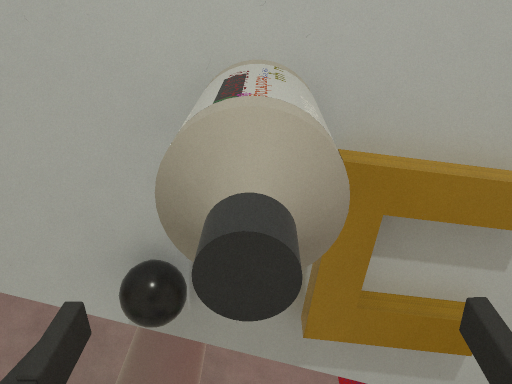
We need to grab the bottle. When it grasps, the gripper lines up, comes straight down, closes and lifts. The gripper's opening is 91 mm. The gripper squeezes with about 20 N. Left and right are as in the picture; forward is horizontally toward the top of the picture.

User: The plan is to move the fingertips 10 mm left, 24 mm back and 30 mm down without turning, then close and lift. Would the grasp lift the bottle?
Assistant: No.

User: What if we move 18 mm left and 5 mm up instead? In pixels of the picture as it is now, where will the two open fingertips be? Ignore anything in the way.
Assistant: (6, 329) and (391, 326)

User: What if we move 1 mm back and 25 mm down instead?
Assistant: (120, 263) and (425, 259)

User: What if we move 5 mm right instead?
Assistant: (106, 317) and (480, 314)
